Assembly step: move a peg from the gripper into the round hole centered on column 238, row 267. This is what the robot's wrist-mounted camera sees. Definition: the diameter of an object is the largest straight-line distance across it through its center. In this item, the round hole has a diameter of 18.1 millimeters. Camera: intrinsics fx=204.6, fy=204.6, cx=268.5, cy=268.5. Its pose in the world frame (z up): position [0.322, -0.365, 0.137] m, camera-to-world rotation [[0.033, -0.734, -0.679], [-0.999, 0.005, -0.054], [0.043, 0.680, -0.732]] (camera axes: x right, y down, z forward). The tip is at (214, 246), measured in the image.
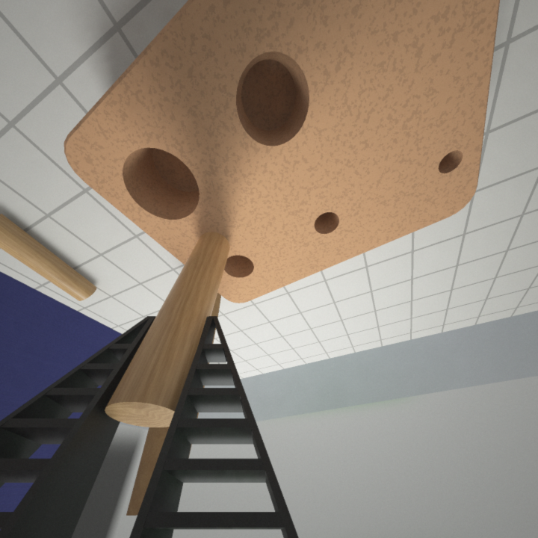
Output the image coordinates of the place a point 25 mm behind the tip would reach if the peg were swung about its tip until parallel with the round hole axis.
(205, 279)
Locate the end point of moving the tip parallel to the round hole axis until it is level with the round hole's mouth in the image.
(214, 244)
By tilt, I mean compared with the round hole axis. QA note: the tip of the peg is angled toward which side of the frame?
Right
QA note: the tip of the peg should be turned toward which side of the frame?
Left
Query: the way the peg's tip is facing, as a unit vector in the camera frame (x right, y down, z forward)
[0.00, -0.61, 0.79]
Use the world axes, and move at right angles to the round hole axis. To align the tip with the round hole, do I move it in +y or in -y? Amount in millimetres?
11.9 mm -y
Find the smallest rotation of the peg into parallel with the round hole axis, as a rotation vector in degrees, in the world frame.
[3, -5, 0]
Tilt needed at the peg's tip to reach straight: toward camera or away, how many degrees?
Toward, 5°
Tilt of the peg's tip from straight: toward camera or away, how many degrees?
Away, 5°
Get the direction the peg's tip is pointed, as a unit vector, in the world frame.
[-0.09, -0.05, -0.99]
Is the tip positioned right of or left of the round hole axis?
Left
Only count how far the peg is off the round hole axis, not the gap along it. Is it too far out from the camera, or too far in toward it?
Too far in toward the camera, 13.1 mm.
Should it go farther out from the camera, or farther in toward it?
Farther out from the camera, 13.1 mm.
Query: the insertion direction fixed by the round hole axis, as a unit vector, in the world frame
[0.00, 0.00, -1.00]
